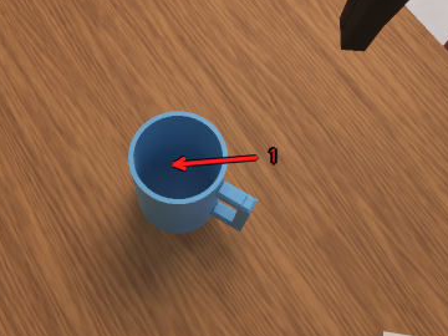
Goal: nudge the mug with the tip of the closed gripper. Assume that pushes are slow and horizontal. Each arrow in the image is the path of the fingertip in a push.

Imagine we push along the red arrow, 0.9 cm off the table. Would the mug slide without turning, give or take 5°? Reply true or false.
false
